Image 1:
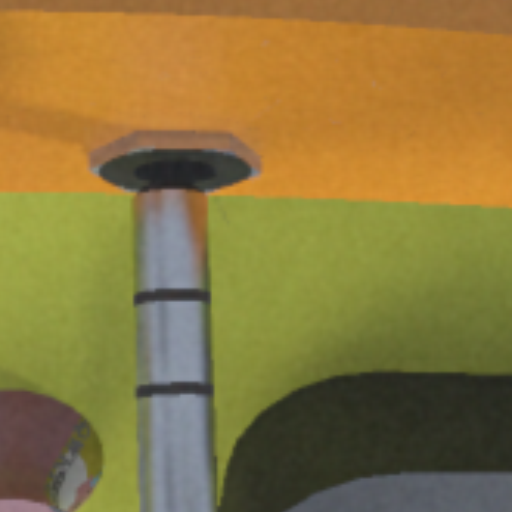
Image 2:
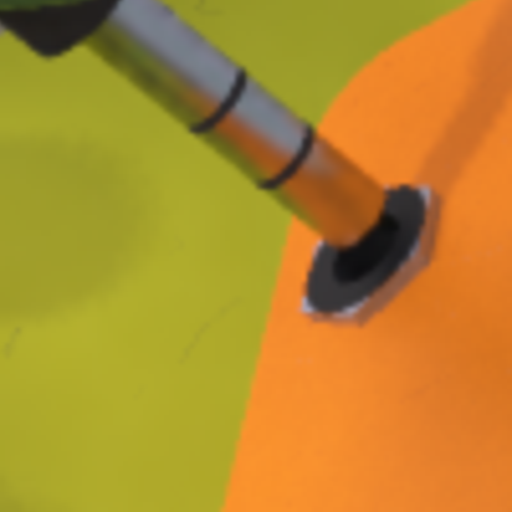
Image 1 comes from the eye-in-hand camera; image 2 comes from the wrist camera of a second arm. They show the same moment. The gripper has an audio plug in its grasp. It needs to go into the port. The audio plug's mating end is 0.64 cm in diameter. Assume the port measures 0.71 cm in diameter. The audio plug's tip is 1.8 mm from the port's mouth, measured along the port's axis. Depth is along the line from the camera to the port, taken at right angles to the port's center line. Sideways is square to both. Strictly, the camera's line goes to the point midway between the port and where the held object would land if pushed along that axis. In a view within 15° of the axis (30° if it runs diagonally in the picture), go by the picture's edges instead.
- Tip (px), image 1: (168, 187)
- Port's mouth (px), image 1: (175, 171)
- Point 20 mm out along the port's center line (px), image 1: (178, 408)
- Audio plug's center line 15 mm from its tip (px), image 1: (174, 367)
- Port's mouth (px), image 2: (365, 249)
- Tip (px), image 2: (364, 222)
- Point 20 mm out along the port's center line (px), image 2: (194, 93)
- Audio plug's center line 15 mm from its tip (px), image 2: (231, 112)
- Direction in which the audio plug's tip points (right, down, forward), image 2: [0.64, 0.53, 0.56]
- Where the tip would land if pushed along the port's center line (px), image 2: (379, 236)
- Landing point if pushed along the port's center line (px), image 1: (168, 166)
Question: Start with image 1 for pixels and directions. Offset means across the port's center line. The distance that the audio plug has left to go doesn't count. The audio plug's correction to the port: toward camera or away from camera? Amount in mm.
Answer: Away from camera, 1.5 mm.
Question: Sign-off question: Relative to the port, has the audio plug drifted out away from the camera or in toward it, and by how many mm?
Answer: In toward the camera, 1.5 mm
